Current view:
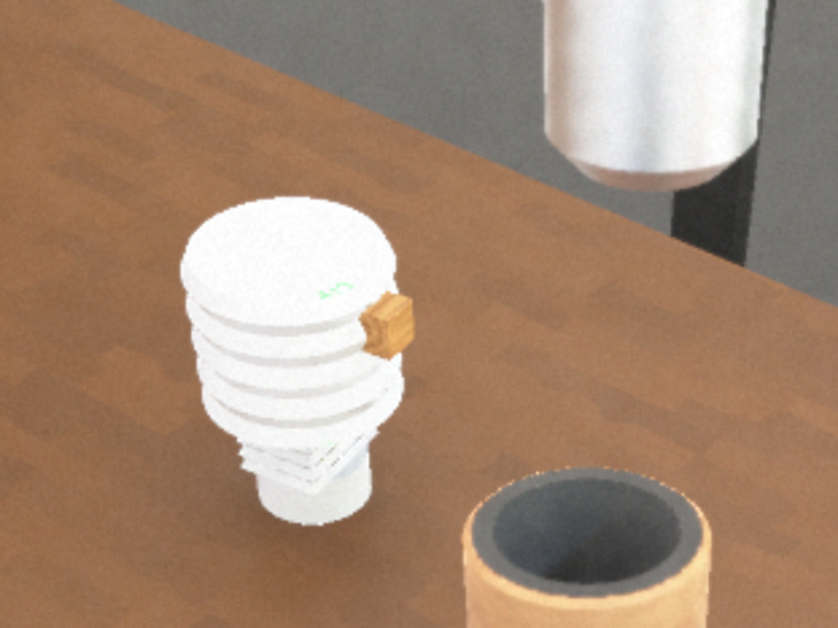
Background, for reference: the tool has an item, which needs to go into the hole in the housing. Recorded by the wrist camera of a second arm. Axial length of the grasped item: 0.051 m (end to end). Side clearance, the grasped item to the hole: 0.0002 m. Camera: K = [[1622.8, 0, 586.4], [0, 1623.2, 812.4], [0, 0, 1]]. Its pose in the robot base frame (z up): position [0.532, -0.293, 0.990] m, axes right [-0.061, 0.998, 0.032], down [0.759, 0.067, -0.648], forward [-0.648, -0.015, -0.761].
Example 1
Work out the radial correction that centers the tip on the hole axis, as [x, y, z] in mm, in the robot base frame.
[3.4, -3.2, 0.2]
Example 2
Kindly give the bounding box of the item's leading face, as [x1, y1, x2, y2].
[578, 133, 722, 190]
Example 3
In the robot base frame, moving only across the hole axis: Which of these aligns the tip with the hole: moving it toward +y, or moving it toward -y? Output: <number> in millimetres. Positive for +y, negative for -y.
-3
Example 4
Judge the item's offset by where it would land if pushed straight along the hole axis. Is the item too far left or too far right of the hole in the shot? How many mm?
Right, 3 mm
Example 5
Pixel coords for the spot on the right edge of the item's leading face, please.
(722, 162)
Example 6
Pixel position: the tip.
(650, 161)
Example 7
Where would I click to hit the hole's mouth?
(586, 530)
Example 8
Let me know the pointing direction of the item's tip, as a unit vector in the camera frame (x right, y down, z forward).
[0.00, 0.72, 0.69]
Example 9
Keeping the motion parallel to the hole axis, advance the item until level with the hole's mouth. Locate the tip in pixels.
(641, 501)
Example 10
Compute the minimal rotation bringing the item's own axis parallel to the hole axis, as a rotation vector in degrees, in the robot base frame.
[0, 0, 0]
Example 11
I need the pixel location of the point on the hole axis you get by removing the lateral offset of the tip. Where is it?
(586, 185)
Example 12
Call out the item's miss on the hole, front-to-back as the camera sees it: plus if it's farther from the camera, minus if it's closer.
+3 mm
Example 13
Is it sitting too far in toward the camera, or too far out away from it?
Too far out away from it
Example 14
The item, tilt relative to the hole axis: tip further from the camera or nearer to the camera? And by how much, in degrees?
Further, 0.2 deg
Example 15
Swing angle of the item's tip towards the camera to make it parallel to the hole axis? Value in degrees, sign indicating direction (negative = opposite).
0.2
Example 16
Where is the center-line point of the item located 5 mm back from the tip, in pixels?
(653, 63)
